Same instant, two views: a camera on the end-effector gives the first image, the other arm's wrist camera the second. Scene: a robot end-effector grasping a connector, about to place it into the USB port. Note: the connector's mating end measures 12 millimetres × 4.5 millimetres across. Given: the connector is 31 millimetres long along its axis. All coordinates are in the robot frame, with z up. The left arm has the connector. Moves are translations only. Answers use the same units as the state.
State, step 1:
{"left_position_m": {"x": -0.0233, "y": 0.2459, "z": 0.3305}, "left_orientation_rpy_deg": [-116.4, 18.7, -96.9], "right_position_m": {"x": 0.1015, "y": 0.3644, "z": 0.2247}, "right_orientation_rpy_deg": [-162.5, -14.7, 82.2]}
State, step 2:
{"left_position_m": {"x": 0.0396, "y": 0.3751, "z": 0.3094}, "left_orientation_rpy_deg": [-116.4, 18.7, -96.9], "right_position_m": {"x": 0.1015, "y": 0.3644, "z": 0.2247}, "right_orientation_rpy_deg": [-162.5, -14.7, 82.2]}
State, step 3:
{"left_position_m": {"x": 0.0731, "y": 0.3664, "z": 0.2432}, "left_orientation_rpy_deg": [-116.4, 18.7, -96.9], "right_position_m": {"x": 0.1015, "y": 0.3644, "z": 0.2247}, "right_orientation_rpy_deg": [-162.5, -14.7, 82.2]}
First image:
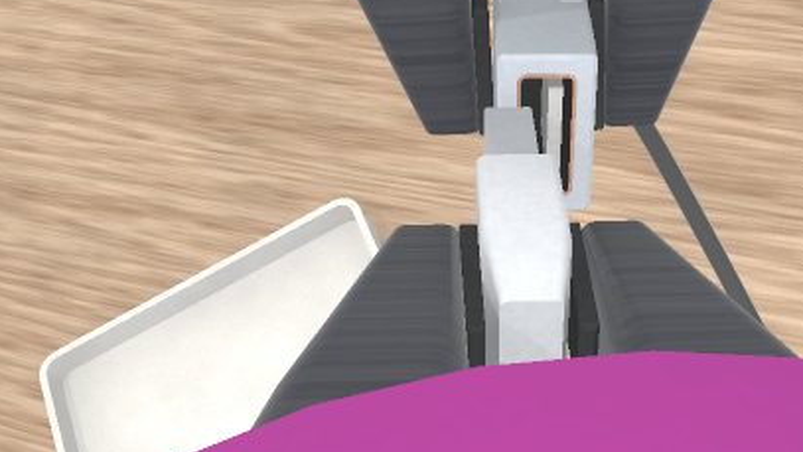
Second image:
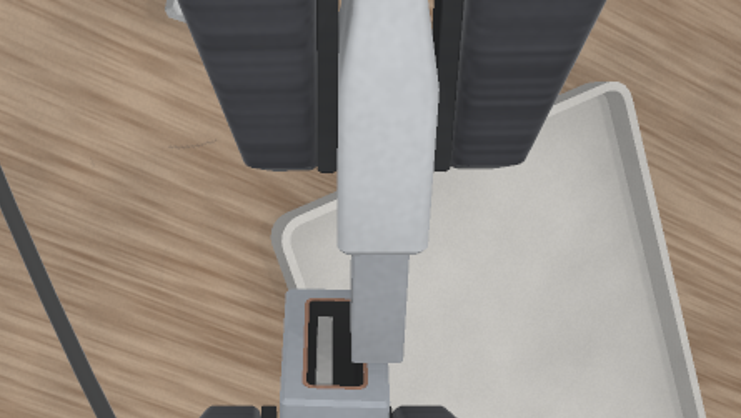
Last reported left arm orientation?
[-116.4, 18.7, -96.9]
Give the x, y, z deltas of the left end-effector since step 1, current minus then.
{"x": 0.0964, "y": 0.1205, "z": -0.0873}
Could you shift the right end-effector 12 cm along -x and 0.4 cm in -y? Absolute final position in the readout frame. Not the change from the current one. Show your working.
Now at {"x": 0.1015, "y": 0.3644, "z": 0.2247}
Move by {"x": -0.1200, "y": -0.0040, "z": 0.0000}
x: 0.1015 - 0.1200 = -0.0185
y: 0.3644 - 0.0040 = 0.3604
z: 0.2247 + 0.0000 = 0.2247
So: {"x": -0.0185, "y": 0.3604, "z": 0.2247}
